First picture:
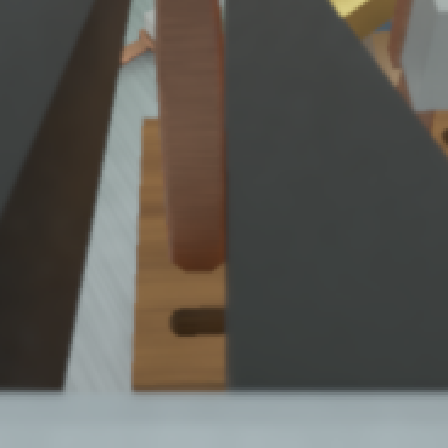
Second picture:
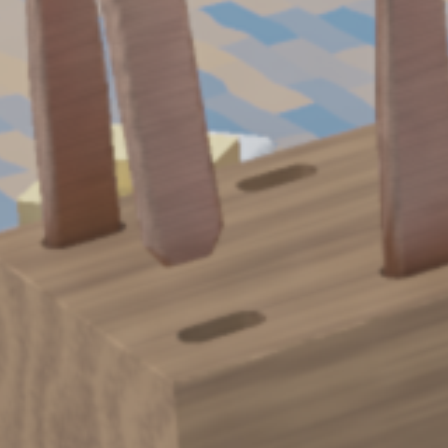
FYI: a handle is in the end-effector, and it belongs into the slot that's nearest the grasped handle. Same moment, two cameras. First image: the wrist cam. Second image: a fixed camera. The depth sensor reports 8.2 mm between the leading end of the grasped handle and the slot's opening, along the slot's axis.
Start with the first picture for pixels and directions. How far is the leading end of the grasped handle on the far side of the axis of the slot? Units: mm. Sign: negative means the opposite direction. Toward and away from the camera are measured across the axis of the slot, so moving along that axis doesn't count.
8.1
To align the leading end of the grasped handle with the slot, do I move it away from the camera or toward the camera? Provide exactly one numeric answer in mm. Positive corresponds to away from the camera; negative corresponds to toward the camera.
-8.1
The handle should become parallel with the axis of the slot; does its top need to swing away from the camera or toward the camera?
Toward
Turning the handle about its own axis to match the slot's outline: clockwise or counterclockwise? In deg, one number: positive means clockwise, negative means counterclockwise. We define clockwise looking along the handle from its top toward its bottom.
-2.4
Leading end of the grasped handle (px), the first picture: (198, 266)
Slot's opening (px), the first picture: (202, 321)
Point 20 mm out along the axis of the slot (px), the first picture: (200, 278)
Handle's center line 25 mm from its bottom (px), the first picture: (195, 188)
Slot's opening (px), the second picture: (221, 326)
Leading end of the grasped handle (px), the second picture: (187, 259)
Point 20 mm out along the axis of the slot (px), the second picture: (211, 204)
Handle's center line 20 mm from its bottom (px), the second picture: (165, 131)
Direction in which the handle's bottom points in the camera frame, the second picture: [0.15, 0.93, 0.33]
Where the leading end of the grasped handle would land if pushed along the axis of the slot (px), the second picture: (191, 309)
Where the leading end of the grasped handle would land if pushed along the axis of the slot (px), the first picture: (199, 283)
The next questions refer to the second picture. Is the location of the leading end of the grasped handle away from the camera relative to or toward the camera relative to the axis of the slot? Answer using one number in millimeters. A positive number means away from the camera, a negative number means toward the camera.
7.0
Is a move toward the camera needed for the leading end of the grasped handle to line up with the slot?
Yes
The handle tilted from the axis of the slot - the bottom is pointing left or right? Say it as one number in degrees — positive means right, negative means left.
5.0
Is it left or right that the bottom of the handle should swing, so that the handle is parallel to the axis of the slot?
Left
